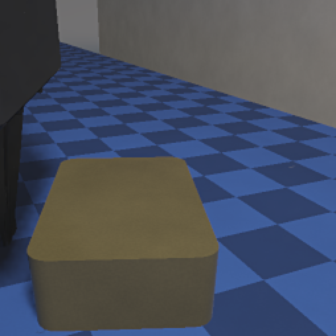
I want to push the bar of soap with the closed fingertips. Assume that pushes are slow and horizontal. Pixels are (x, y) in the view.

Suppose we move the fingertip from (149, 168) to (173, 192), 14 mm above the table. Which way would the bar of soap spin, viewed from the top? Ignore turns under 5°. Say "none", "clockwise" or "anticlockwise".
clockwise
